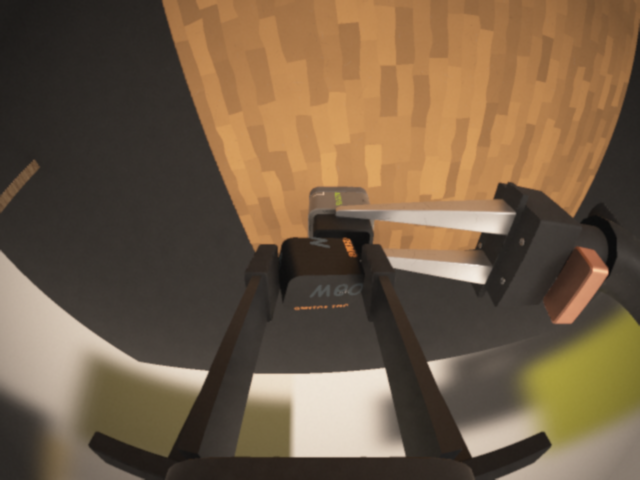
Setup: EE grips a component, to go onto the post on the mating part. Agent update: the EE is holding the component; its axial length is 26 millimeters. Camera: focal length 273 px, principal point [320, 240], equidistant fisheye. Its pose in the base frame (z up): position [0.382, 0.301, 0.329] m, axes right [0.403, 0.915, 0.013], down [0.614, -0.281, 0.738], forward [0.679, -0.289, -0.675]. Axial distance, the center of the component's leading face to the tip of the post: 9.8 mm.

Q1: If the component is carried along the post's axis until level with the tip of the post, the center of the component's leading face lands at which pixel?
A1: [314, 245]
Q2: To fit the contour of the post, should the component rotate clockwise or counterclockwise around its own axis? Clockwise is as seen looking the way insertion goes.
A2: Counterclockwise
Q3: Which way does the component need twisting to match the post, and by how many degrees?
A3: Counterclockwise, 13°
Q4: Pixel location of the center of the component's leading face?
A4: [314, 256]
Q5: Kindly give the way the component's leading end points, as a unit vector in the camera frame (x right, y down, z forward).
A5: [-0.22, -0.69, 0.68]
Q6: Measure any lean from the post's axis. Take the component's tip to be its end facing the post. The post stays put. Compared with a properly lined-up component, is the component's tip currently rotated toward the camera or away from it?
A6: The tip is rotated 12° toward the camera.
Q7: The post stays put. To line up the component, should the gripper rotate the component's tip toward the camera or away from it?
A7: Rotate the tip 12° away from the camera.
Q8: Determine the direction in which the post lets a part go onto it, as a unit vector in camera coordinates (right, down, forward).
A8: [0.00, -0.56, 0.83]
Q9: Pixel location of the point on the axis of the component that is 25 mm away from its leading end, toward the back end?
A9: [324, 292]
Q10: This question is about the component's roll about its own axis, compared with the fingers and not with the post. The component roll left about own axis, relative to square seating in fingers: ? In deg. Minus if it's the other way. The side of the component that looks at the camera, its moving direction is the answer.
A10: -15
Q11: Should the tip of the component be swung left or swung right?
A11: It should be swung right.
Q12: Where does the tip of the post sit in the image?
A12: [343, 246]
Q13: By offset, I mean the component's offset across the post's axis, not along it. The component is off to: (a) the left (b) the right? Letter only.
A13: a
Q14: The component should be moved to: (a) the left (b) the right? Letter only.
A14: b
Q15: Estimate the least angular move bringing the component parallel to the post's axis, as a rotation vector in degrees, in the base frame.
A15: [7, -15, 3]
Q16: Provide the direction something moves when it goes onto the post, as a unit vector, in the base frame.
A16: [0.21, -0.08, -0.97]
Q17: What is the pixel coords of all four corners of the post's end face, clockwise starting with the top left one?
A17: [312, 229], [374, 229], [370, 261], [313, 262]
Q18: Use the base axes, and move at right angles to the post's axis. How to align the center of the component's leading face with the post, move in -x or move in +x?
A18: +x
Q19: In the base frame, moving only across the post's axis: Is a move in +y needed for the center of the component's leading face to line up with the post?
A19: Yes
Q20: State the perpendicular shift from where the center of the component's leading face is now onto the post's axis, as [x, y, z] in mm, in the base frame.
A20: [7.1, 15.3, 0.3]
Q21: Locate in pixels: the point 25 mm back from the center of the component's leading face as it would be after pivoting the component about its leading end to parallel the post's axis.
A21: [313, 287]
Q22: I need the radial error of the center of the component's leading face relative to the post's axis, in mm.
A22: 16.9 mm
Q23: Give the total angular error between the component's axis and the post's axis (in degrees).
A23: 17°
